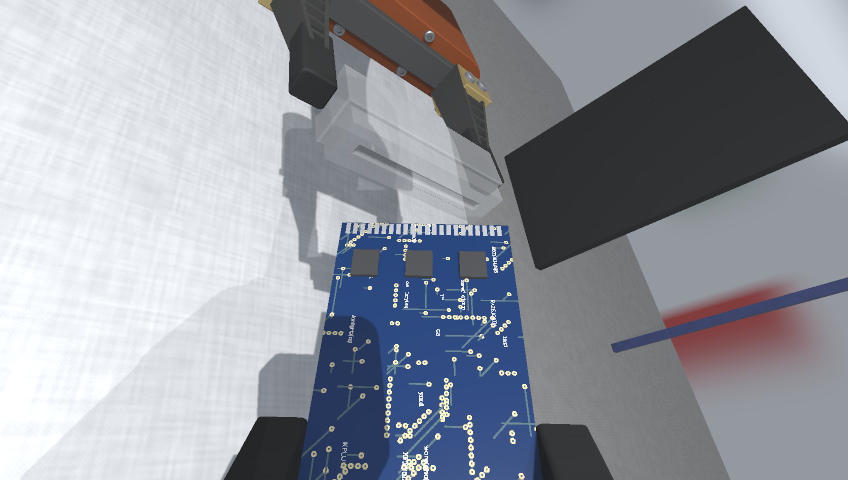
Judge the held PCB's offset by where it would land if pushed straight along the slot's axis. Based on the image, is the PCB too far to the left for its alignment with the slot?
Yes

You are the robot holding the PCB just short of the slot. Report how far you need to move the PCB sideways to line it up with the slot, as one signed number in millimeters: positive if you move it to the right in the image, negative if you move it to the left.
+2.6 mm

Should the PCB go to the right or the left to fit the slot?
It should go to the right.

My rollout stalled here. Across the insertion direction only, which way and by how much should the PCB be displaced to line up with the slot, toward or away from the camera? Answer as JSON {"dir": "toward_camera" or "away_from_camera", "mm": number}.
{"dir": "toward_camera", "mm": 1.5}

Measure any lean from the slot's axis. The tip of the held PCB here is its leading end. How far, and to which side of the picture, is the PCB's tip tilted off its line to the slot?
11° to the right

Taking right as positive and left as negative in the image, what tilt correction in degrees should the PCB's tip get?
-11°

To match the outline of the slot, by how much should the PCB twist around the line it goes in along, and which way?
Clockwise, 40°.

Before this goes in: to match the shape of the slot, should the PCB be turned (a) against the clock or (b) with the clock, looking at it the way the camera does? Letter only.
b
